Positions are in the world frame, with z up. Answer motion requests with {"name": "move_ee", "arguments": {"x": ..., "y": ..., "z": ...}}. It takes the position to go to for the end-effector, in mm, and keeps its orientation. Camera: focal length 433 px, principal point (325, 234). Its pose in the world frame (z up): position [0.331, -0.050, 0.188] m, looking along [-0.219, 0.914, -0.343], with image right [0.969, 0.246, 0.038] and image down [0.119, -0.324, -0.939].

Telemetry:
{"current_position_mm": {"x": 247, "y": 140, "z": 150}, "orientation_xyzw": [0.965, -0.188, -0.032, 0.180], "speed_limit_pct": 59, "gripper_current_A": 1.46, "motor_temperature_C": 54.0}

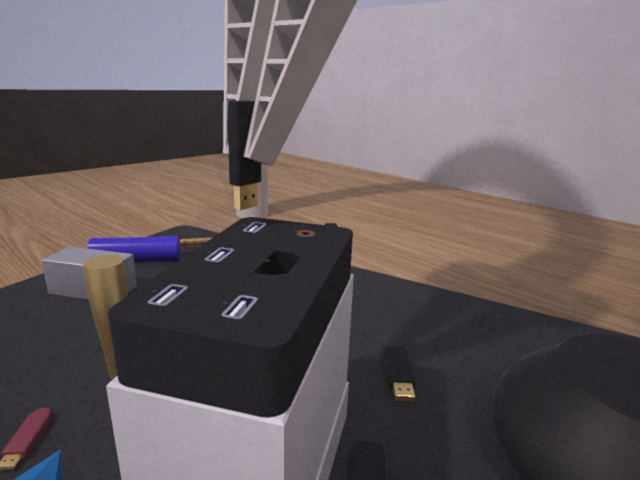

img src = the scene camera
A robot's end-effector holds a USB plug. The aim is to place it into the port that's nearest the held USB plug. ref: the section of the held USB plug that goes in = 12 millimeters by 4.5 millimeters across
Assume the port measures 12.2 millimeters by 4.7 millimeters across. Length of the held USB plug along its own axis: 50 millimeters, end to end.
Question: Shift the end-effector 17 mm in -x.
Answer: {"name": "move_ee", "arguments": {"x": 230, "y": 140, "z": 150}}
